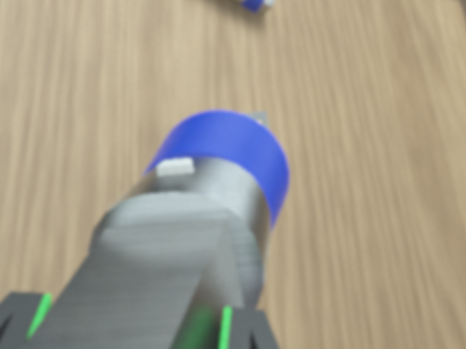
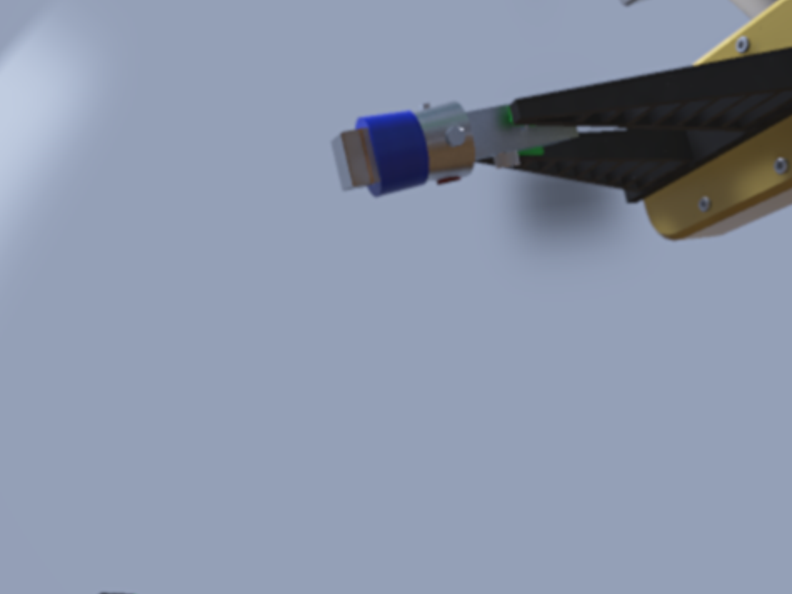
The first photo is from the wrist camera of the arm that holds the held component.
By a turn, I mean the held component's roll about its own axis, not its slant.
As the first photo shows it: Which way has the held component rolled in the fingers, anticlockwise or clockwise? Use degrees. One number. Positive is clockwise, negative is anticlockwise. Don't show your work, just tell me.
-15
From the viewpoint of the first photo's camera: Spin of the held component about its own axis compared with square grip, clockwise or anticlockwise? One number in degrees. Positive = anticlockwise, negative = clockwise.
+15
